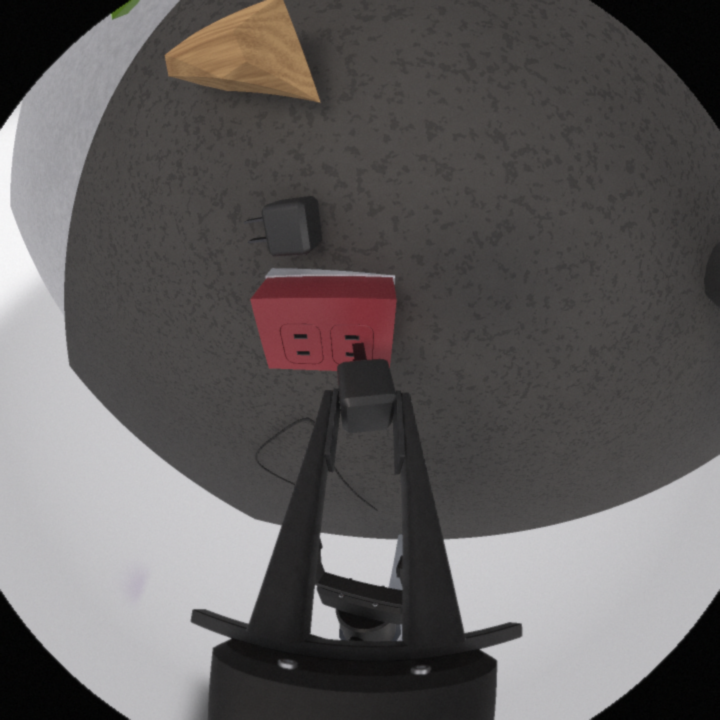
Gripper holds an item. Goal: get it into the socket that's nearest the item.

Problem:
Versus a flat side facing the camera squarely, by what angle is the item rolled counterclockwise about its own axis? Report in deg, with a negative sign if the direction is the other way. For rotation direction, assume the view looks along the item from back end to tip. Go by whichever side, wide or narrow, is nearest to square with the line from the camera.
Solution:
-7

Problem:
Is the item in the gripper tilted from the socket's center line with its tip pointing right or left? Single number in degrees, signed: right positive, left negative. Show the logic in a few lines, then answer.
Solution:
Tip at x=357, y=351
30 mm back along its center line: x=364, y=395
If it were straight, that would be at x=354, y=391
The difference has a component of 10.8 px right
At about 2.07 px/mm, that's 10.8 / 2.07 = 5.2 mm
Its back end leans asin(5.2 / 30) = 10° that way, so its tip points left
So: -10

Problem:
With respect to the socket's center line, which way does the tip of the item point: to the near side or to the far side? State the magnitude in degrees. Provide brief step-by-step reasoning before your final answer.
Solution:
Tip at x=357, y=351
30 mm back along its center line: x=364, y=395
If it were straight, that would be at x=354, y=391
The difference has a component of 3.8 px to the far side
At about 1.36 px/mm, that's 3.8 / 1.36 = 2.8 mm
Its back end leans asin(2.8 / 30) = 5° that way, so its tip points to the near side
So: near side, 5 deg
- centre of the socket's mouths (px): x=352, y=346
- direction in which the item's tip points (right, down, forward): [-0.12, -0.74, 0.67]
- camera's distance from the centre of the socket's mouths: 15.5 cm
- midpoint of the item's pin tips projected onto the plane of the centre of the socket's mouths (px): x=358, y=344
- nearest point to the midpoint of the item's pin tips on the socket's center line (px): x=351, y=353
